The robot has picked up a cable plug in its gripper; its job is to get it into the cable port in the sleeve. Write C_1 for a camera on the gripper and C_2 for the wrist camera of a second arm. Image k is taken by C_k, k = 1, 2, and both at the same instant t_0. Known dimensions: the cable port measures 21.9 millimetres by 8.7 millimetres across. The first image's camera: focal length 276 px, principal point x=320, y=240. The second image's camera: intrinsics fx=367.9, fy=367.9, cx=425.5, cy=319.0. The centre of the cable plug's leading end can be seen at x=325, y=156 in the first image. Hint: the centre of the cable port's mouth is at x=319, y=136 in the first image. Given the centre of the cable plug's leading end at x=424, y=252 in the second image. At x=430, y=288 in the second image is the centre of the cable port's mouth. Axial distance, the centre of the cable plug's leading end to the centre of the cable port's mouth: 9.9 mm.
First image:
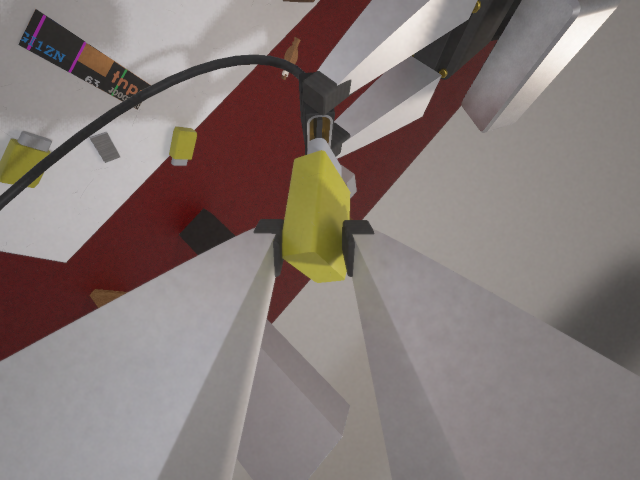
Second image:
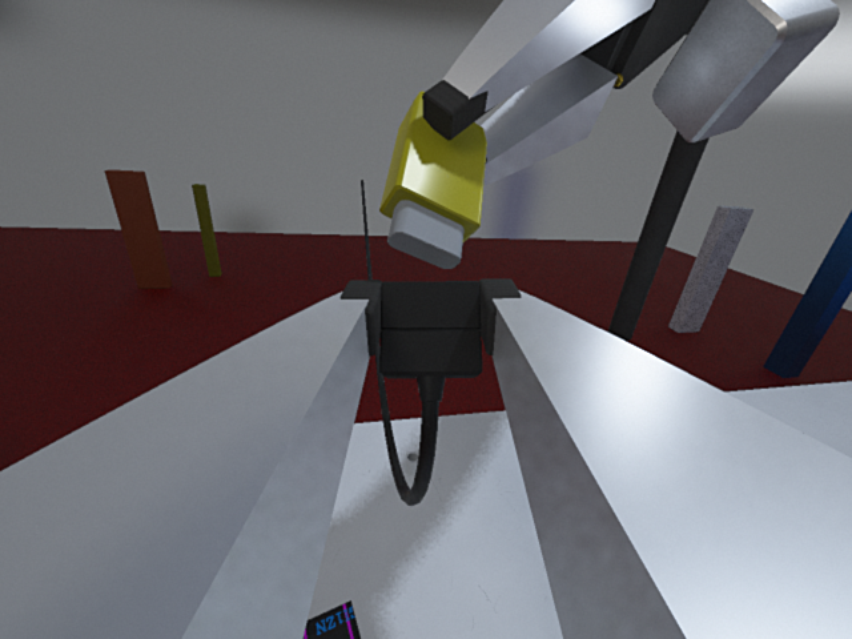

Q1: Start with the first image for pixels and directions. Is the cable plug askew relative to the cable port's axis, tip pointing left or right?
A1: Right

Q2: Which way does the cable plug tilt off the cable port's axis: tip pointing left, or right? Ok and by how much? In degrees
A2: 11° right

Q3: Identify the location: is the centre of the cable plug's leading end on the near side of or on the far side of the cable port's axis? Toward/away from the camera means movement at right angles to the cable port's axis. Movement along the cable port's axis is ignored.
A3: Far side

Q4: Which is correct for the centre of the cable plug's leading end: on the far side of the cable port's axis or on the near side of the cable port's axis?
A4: Far side

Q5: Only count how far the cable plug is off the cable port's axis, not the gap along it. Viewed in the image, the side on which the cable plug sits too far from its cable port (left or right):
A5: Right

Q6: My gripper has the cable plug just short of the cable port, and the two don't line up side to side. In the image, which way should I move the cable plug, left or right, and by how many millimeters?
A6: Left, 1.1 mm

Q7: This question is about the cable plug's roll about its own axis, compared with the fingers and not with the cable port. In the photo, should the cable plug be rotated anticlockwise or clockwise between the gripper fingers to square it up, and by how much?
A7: It should be rotated 28° clockwise between the fingers.

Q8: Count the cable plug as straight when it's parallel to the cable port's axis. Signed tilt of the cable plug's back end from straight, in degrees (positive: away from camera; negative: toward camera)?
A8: -9°

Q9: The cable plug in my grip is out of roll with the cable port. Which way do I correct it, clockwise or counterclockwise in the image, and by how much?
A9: Clockwise, by 28°.

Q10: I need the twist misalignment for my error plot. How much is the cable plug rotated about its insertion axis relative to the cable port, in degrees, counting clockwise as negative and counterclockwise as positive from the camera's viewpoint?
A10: 28°
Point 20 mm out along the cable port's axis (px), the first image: x=326, y=174
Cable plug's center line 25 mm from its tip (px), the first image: x=321, y=203
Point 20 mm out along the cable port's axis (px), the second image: x=430, y=220
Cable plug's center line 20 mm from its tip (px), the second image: x=433, y=197
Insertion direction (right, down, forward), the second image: [0.00, 0.98, -0.22]
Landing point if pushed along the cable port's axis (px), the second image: x=424, y=286
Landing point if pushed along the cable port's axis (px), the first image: x=322, y=138
